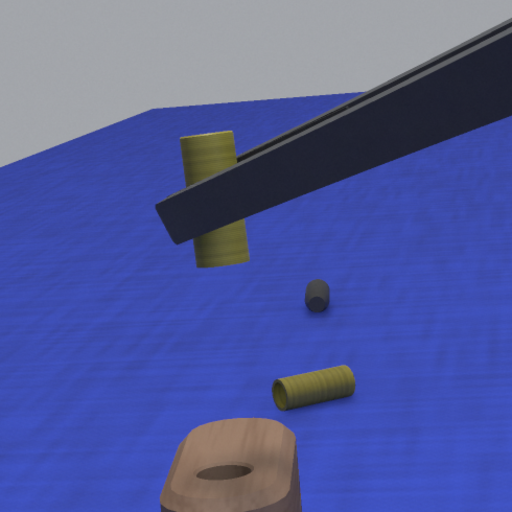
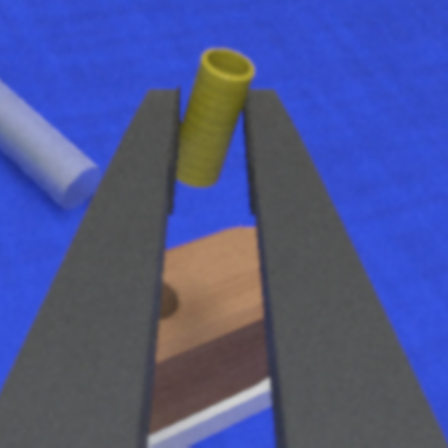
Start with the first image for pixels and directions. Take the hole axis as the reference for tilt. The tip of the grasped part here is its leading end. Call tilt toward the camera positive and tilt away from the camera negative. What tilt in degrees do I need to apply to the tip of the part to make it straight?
-5°
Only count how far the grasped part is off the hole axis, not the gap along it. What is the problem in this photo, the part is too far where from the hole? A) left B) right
B
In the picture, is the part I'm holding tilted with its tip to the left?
No
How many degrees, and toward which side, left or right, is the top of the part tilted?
2 degrees, left
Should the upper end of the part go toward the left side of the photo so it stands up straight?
No
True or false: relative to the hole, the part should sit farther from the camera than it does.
True
